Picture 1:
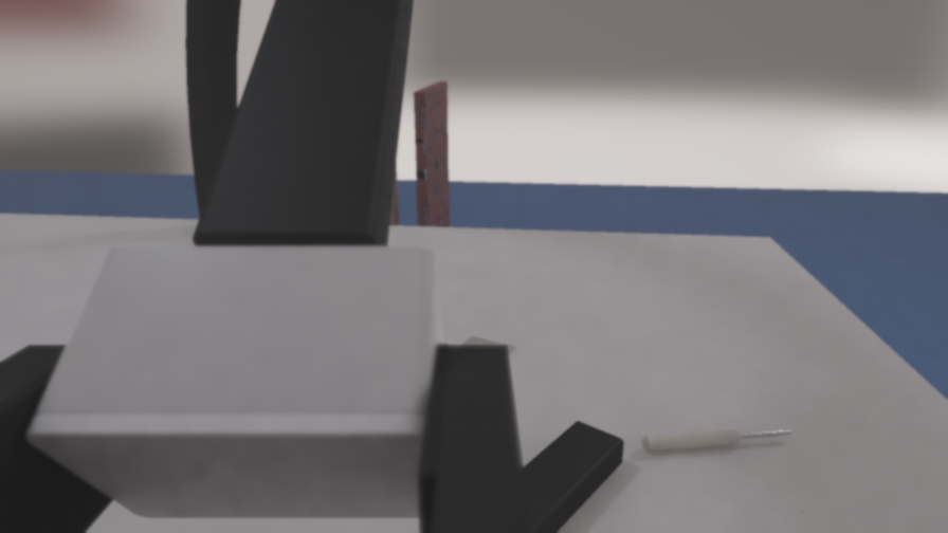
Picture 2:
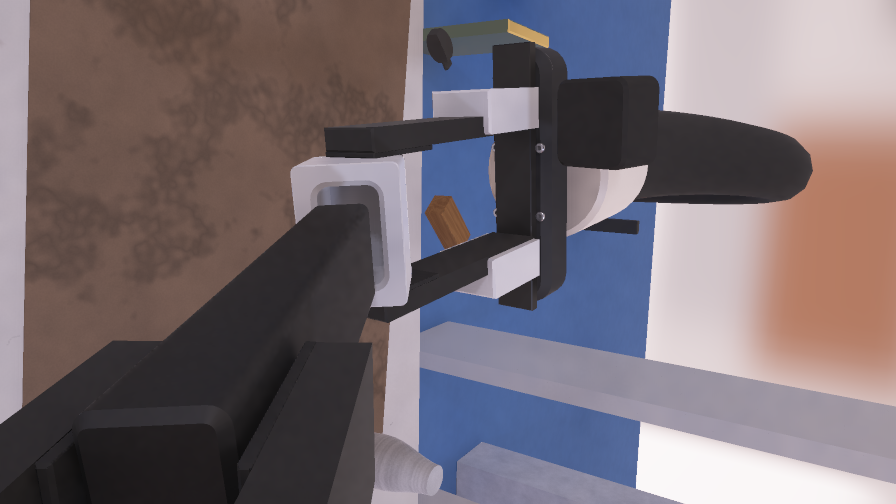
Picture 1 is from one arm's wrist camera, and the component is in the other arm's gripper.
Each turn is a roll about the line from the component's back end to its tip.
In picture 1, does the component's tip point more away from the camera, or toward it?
Toward
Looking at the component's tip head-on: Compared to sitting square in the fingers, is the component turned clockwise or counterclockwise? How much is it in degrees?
Clockwise, 3.2°
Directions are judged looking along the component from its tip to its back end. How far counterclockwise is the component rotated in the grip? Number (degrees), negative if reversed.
-3.2
